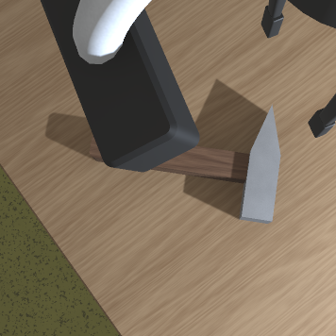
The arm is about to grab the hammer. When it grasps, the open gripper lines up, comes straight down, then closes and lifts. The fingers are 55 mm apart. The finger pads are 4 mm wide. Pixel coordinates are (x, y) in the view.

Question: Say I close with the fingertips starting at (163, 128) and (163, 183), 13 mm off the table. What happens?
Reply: It swings in the fingers, since they grip too far from its center of mass.
